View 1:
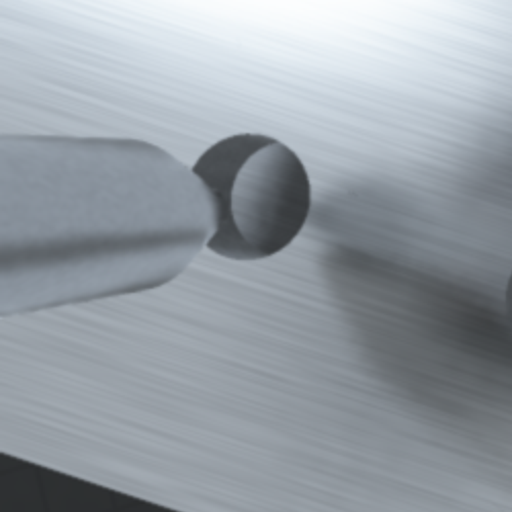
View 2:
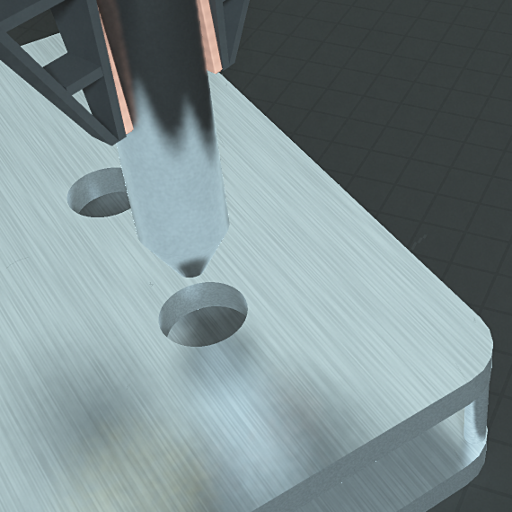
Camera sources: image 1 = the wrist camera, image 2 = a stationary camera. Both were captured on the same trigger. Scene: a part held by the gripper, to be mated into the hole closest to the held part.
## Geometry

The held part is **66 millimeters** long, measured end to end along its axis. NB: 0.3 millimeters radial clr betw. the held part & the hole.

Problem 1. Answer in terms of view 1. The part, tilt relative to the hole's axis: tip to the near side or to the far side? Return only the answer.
Far side

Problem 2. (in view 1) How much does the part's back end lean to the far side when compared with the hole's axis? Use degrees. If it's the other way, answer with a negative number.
-2

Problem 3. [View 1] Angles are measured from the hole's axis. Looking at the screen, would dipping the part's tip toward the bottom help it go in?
Yes

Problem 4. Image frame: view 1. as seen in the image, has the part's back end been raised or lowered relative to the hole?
it's been lowered.

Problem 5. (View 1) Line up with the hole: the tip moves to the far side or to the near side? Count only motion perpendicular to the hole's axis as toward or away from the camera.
Far side

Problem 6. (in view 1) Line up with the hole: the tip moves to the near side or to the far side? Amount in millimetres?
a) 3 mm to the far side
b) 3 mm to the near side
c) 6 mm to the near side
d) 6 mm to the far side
a

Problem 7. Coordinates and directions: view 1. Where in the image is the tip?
(207, 209)

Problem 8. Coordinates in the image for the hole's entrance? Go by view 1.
(247, 196)

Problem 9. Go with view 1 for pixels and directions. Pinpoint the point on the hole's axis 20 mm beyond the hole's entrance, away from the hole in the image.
(99, 188)

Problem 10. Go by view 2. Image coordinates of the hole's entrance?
(203, 313)

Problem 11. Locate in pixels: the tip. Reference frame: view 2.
(191, 269)

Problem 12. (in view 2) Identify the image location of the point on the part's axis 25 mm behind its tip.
(171, 164)

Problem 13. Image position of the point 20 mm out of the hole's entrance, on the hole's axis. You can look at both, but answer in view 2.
(184, 243)

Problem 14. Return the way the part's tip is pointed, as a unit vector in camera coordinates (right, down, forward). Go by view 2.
[-0.02, 0.75, 0.67]

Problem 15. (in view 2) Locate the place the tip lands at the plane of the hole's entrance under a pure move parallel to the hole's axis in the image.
(200, 301)

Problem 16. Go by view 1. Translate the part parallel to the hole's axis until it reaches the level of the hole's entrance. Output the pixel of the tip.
(267, 211)

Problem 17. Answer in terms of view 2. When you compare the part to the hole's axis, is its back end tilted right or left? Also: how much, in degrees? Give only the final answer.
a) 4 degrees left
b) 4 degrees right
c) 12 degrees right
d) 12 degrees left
b

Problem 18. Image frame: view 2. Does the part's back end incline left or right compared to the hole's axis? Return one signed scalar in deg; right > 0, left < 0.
4
